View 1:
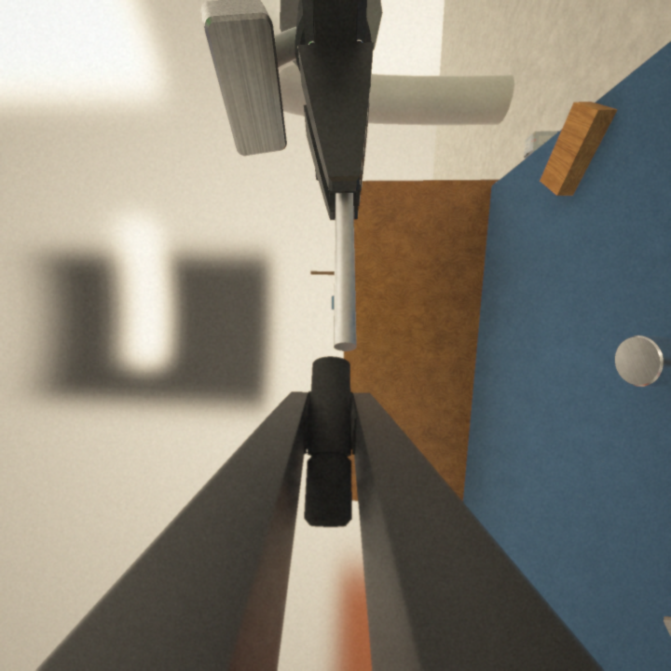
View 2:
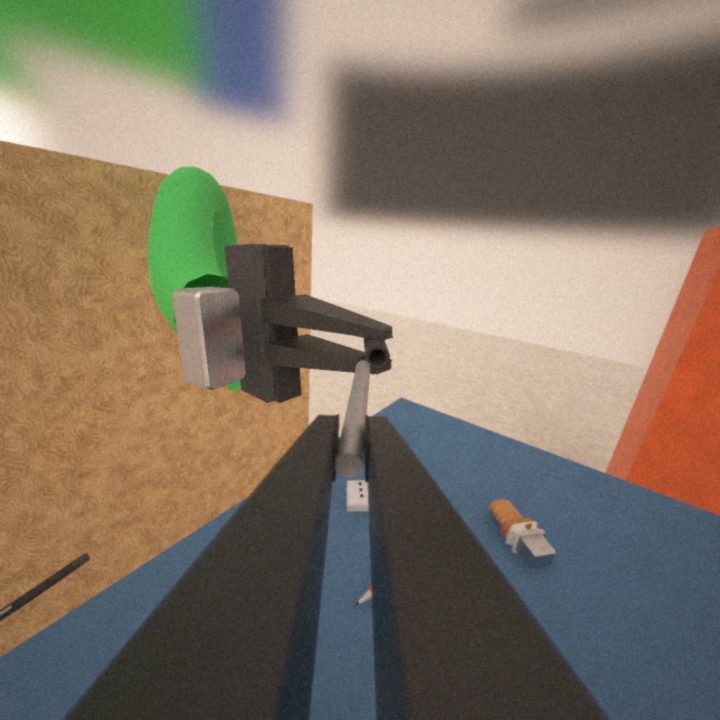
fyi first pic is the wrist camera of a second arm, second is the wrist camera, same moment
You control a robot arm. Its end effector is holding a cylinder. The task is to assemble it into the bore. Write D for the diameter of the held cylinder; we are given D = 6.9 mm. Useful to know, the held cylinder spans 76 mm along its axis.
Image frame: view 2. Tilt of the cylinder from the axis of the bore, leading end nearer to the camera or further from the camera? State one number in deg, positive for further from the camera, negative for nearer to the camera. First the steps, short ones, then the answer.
Leading end at (363, 367)
50 mm back along its center line: (355, 415)
If it were straight, that would be at (366, 416)
The difference has a component of 1.8 px nearer to the camera
At about 2.8 px/mm, that's 1.8 / 2.8 = 0.6 mm
Its rear end leans asin(0.6 / 50) = 1° that way, so its leading end points further from the camera
Final answer: 1

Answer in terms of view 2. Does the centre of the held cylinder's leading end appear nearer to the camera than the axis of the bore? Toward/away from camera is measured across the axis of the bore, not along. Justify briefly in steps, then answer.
View 2: leading end at (363, 367), bore at (377, 357)
View 1: leading end at (344, 346), bore at (331, 363)
Let g be the gap along the axis, d the offset away from view 2's camera, and s the offset to the right in view 2
s ≈ -7.5 mm
In view 2 it looks 3.0 mm out along the axis: 0.29 g + 0.95 d + 0.08 s = 3.0
In view 1 it looks 5.1 mm out along the axis: 0.92 g - 0.06 d - 0.4 s = 5.1
Solving: g = 2.5 mm, d = 3.0 mm
Final answer: no

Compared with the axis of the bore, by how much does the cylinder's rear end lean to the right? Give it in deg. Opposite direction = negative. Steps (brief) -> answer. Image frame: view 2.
Leading end at (363, 367)
50 mm back along its center line: (355, 415)
If it were straight, that would be at (366, 416)
The difference has a component of 10.3 px to the left
At about 3.09 px/mm, that's 10.3 / 3.09 = 3.3 mm
Its rear end leans asin(3.3 / 50) = 4° that way, so its leading end points to the right
Final answer: -4

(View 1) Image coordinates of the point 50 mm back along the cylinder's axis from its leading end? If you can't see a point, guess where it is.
(344, 223)

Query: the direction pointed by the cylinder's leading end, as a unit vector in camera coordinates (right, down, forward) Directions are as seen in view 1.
[-0.01, 0.90, -0.43]

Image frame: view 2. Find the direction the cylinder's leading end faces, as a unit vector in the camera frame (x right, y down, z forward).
[0.06, -0.29, 0.96]

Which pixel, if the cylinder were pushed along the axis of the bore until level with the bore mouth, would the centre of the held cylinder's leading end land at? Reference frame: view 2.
(363, 365)

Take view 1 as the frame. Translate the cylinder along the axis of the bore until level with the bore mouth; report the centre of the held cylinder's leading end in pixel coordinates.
(345, 354)

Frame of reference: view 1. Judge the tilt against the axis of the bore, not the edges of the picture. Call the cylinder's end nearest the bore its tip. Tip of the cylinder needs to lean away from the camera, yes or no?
No

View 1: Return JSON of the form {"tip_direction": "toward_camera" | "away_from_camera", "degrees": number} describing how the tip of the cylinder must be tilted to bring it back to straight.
{"tip_direction": "toward_camera", "degrees": 4}

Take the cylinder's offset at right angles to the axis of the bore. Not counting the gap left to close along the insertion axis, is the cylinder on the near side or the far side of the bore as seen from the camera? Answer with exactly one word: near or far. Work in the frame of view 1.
near

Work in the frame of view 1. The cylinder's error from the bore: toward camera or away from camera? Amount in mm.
Toward camera, 6.9 mm.
